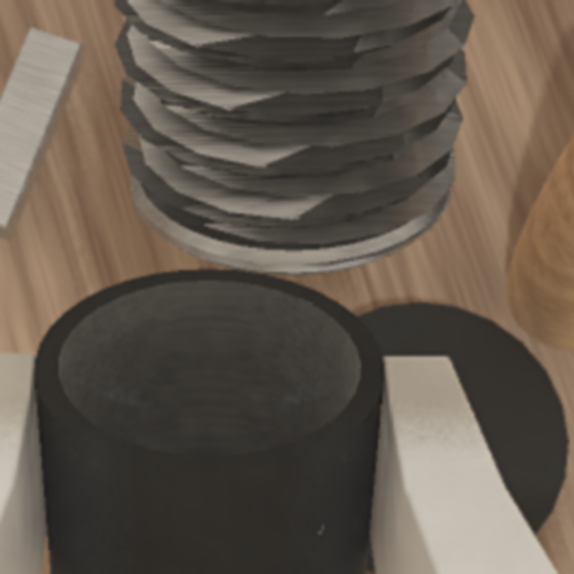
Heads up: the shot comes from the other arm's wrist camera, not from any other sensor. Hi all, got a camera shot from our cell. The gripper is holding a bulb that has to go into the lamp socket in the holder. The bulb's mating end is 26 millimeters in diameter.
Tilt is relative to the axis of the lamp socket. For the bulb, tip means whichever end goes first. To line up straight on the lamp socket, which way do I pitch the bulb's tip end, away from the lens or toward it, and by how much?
Toward the lens, 2°

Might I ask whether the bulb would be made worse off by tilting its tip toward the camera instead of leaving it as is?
No

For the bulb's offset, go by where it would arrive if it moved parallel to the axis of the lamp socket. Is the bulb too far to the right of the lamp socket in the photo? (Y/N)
Y

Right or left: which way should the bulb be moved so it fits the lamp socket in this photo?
left

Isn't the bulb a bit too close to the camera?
Yes

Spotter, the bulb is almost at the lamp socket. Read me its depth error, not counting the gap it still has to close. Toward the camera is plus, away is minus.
+3.7 mm

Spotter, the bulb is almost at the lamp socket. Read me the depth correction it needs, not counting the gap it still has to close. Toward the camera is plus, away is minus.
-3.7 mm
